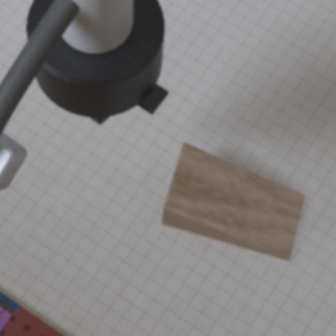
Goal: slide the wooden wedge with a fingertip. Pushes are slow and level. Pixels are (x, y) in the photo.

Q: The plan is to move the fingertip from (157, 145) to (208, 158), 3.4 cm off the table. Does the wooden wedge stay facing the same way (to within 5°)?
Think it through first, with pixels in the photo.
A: In the photo, it goes mostly right.
The center of mass is at (217, 199). Projected to the push's height, it's at (219, 190).
The push's line passes above the center of mass.
Pushing right, above the center of mass, turns it clockwise.
Answer: No
